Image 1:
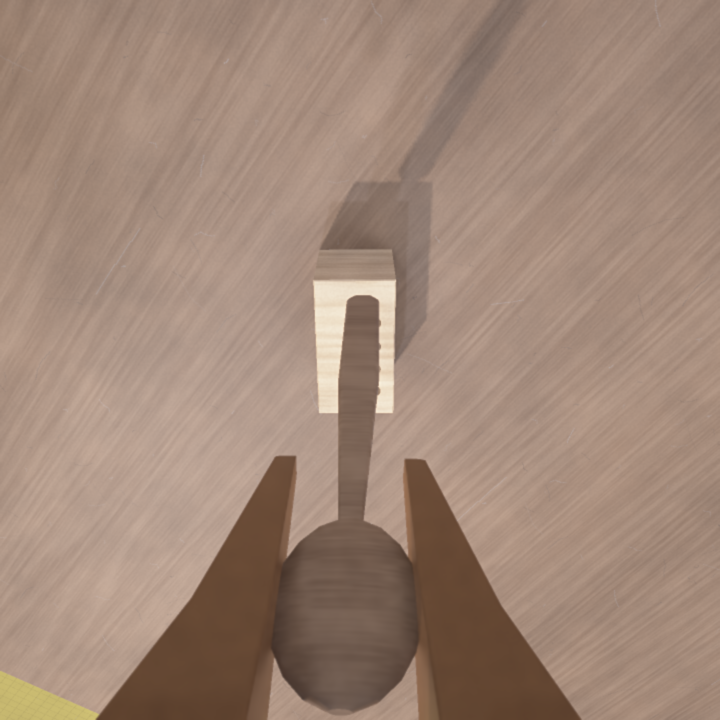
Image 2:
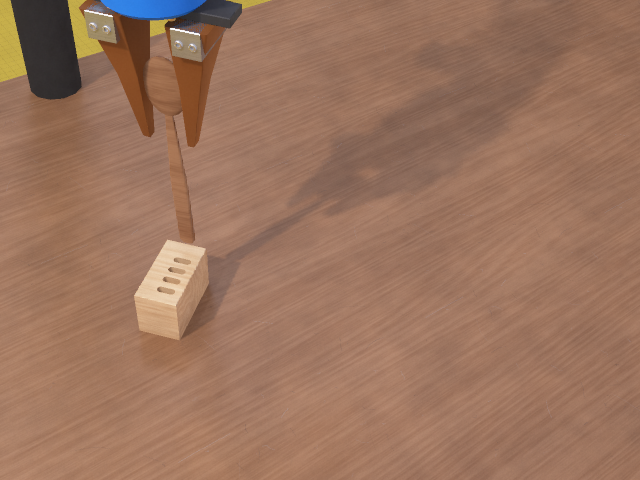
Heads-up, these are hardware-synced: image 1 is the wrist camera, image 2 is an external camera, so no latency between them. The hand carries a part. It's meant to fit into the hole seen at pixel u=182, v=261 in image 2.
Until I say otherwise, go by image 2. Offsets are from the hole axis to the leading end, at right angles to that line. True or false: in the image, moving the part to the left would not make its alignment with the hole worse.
True
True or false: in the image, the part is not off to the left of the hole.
True
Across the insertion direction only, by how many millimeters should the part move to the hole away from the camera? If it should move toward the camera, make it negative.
-11.8 mm
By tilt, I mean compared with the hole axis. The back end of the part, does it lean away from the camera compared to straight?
No
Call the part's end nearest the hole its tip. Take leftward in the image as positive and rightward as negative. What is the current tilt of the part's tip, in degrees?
-3°
